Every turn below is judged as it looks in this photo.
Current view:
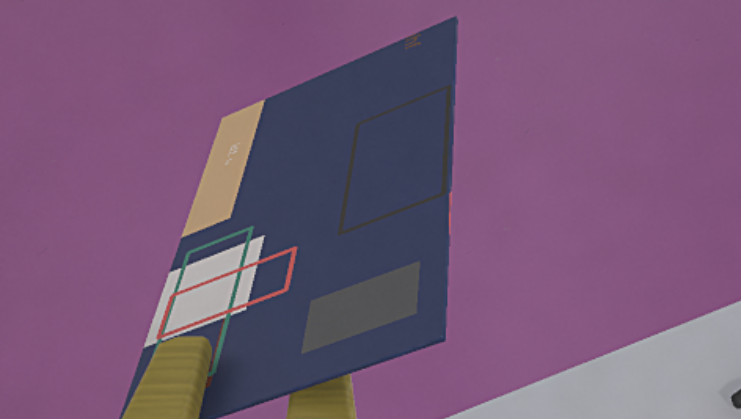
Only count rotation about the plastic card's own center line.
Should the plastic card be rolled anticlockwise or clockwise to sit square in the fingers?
Clockwise
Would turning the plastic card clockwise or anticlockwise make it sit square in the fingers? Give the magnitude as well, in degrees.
23.4° clockwise
